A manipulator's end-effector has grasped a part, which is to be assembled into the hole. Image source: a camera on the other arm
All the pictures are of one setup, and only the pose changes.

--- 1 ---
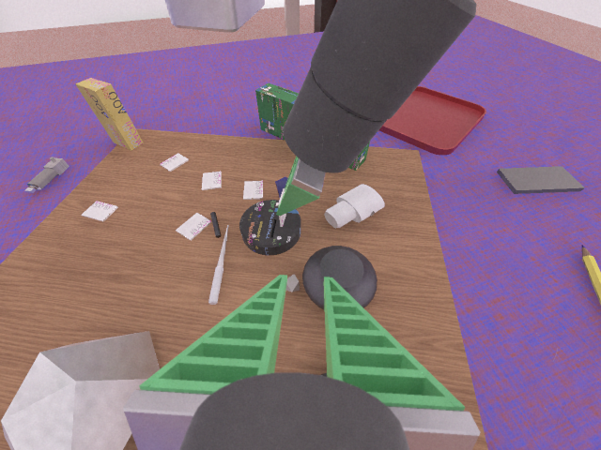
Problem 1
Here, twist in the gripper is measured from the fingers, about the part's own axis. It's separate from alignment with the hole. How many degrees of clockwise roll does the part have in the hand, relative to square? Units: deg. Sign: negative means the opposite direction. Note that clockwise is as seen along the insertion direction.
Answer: 0

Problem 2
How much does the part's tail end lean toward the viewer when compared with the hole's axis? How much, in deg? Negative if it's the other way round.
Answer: -2
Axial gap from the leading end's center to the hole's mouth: 5 mm

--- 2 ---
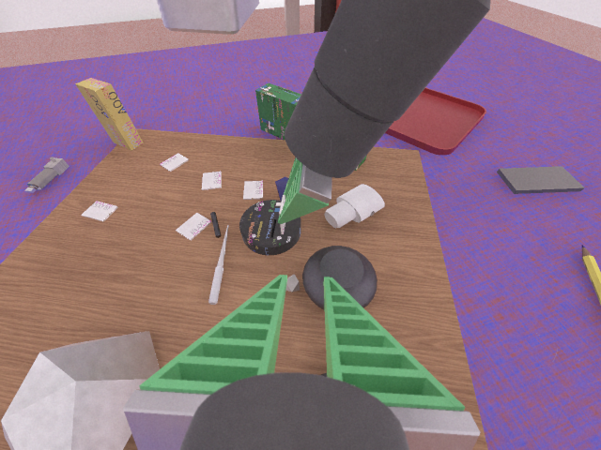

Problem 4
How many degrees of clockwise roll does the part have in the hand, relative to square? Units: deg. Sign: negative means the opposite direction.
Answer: 0

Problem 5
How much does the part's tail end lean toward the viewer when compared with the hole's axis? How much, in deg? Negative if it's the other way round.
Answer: 0
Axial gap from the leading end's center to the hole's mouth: 8 mm

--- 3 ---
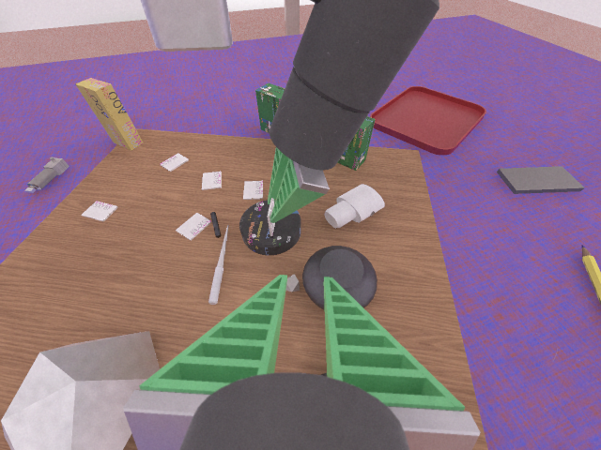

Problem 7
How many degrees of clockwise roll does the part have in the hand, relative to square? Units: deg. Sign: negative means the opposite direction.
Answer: +16

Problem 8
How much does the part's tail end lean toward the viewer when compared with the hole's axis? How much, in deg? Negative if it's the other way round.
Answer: 0
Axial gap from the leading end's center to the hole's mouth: 2 mm

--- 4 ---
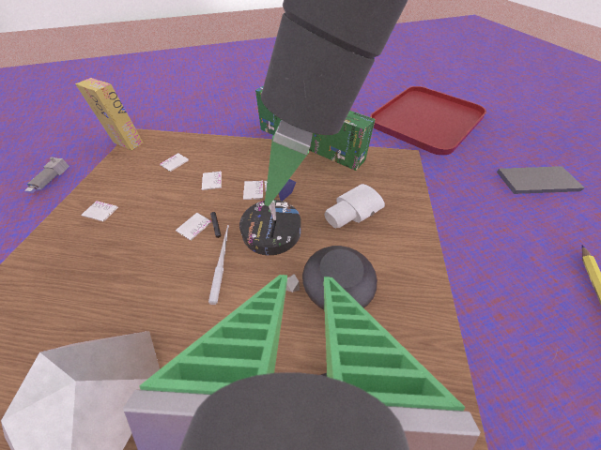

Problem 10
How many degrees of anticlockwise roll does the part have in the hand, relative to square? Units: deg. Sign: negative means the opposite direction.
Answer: +28

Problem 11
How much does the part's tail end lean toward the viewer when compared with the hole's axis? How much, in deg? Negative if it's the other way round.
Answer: +13
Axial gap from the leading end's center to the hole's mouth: 29 mm

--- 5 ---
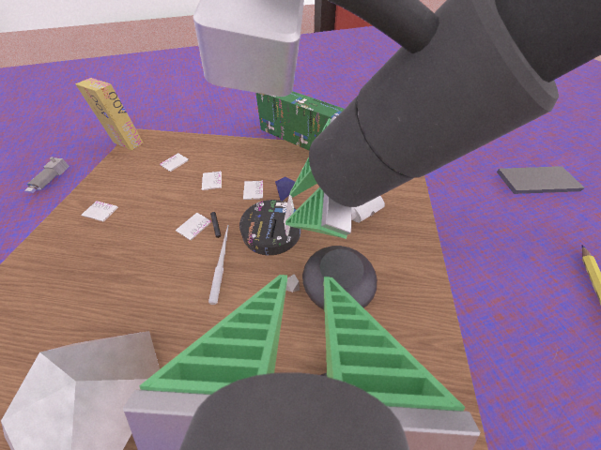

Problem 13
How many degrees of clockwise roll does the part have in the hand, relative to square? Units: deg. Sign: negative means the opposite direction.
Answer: -8

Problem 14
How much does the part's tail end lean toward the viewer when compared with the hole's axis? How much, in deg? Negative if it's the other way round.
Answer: -15
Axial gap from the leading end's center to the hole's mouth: 9 mm

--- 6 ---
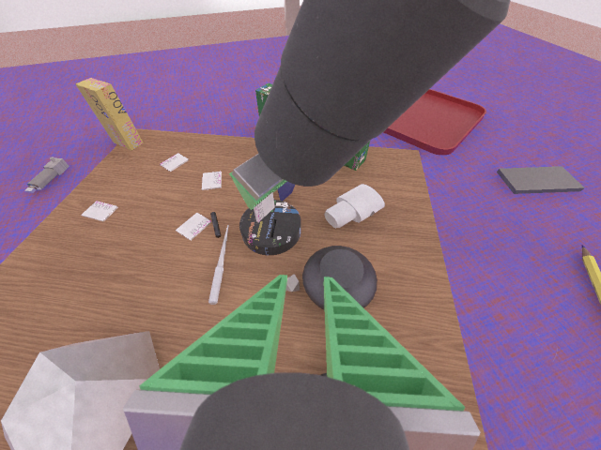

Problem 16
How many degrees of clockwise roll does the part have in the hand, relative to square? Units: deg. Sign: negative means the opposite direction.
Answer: 0

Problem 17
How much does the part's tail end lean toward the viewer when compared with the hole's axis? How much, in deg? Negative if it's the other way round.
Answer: +2
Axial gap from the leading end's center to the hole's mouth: 26 mm

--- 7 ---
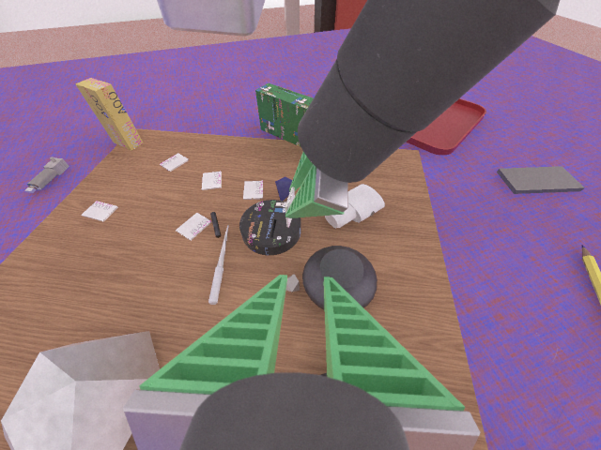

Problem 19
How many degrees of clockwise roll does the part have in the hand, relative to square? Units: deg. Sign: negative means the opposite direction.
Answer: +8

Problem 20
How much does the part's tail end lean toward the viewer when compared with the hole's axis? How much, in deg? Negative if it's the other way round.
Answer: +4
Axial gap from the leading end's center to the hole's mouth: 19 mm

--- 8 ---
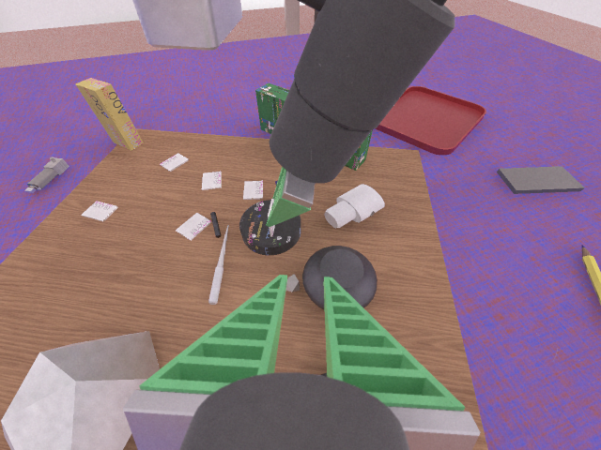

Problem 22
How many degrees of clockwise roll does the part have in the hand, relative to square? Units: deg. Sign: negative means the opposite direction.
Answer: 0

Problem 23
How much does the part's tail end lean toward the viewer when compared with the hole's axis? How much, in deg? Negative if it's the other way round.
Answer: 0
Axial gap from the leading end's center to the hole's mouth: 1 mm
